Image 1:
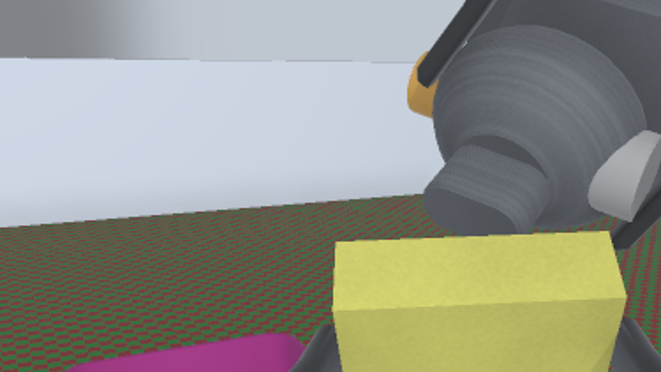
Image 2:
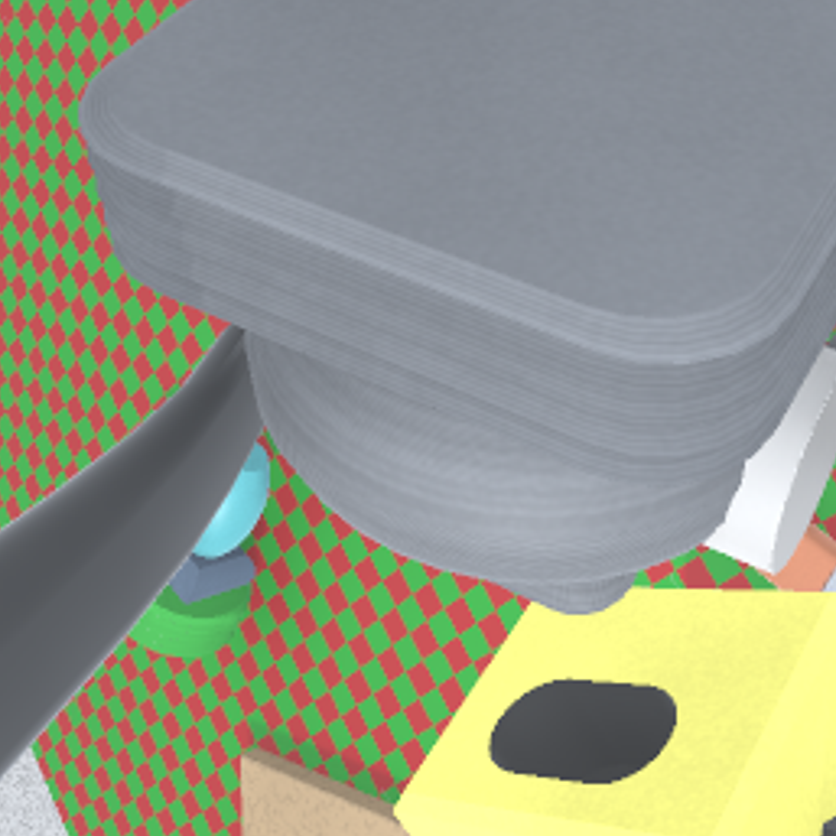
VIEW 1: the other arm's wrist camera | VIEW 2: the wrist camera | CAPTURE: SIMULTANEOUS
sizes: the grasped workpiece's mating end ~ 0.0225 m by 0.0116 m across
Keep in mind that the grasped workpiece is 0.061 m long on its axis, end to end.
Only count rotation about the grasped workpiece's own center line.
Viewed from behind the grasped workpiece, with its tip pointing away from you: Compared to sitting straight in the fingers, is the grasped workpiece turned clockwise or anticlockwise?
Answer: Clockwise
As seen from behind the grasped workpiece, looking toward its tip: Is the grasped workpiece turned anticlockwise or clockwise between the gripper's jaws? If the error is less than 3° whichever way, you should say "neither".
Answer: Clockwise
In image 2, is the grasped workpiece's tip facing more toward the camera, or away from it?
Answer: Away
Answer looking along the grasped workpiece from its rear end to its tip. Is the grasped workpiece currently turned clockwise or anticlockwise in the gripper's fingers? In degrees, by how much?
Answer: 28° clockwise
